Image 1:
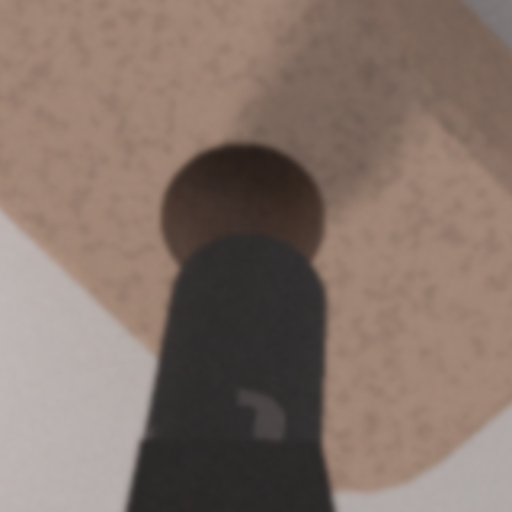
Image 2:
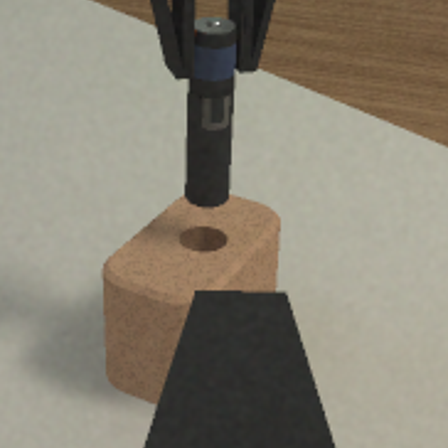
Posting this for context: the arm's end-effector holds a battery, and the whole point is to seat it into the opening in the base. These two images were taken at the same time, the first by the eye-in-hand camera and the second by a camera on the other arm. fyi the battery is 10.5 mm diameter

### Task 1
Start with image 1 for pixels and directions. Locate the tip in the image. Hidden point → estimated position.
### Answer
(249, 303)

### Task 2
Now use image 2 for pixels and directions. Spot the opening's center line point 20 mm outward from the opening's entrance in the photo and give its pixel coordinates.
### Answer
(205, 165)

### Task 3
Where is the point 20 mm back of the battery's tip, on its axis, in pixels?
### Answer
(209, 122)

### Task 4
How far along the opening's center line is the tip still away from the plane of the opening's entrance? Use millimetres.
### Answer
11 mm

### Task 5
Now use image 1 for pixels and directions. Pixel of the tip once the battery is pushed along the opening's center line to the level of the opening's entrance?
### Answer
(252, 231)

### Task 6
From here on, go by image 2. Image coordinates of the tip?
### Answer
(207, 197)

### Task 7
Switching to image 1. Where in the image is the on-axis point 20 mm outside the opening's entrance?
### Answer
(235, 356)

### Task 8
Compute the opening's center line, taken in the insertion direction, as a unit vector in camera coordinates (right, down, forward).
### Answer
[0.04, -0.26, 0.96]

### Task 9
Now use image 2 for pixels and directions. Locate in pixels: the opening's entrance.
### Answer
(203, 239)

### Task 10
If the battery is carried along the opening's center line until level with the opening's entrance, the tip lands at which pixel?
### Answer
(206, 237)

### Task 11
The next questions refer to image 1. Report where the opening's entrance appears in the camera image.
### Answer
(242, 219)

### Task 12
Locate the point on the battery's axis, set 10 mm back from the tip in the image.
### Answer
(240, 377)

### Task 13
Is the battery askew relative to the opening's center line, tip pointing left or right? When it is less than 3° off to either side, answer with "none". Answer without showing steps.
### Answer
none

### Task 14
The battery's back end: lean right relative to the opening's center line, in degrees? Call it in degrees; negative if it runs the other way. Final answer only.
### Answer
-2

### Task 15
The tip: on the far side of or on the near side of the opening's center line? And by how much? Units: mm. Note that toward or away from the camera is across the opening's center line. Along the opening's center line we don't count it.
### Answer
1 mm to the far side

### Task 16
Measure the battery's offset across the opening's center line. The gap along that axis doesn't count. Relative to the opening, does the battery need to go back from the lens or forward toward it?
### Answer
Forward toward the lens, 1 mm.

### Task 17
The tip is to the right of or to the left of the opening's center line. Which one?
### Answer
Right

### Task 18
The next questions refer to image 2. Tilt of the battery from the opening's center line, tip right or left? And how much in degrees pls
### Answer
1° left

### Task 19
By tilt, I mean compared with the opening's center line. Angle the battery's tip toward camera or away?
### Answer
toward

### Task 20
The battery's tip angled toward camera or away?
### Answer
away

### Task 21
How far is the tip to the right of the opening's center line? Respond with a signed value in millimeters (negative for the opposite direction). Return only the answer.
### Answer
1

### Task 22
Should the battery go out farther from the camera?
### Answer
No
